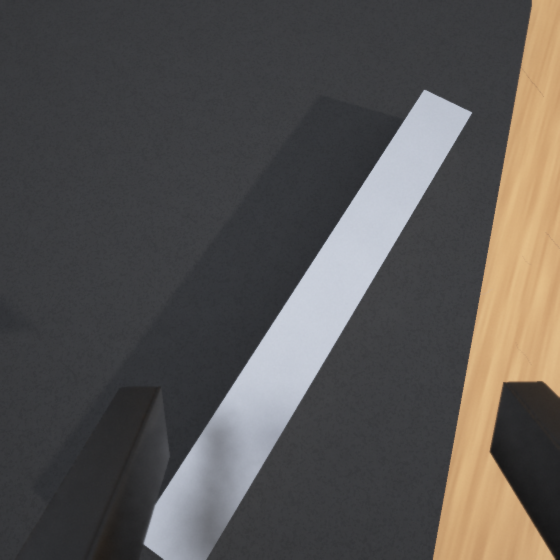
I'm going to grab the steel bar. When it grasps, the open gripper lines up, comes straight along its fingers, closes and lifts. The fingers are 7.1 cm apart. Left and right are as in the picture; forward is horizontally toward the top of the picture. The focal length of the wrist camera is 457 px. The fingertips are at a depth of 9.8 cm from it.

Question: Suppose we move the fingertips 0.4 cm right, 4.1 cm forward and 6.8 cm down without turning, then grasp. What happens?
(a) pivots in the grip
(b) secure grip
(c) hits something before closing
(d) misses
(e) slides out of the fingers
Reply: a

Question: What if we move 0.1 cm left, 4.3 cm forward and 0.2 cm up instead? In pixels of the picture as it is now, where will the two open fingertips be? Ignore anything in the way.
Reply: (175, 234) and (470, 230)

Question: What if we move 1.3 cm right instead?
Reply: (225, 422) and (555, 417)
